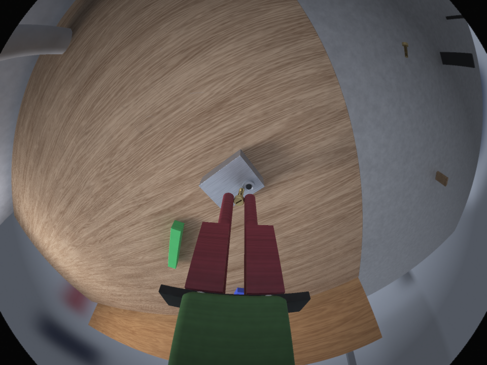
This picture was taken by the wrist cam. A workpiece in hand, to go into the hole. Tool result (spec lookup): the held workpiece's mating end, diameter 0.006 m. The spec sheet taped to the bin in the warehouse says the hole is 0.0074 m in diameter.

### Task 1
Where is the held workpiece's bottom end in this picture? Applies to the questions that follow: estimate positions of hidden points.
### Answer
(241, 189)
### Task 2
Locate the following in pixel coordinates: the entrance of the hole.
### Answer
(248, 187)
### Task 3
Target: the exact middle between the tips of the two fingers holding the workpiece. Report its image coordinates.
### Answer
(239, 197)
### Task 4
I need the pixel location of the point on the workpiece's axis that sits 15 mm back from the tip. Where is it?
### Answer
(240, 196)
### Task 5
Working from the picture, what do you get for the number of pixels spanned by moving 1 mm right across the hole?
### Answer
0.8
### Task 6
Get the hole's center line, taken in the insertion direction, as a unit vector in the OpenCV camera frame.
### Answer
[0.01, -0.47, 0.89]
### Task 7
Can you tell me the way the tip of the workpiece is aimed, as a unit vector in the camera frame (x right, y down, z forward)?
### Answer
[0.12, -0.45, 0.89]
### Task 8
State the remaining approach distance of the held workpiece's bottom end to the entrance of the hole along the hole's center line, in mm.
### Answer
2.0 mm
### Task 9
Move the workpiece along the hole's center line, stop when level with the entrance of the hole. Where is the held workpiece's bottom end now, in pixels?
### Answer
(241, 189)
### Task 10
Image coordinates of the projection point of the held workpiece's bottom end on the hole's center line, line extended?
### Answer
(248, 188)
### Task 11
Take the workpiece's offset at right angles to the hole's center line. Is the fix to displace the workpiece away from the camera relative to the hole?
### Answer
No
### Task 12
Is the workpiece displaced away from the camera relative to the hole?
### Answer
Yes
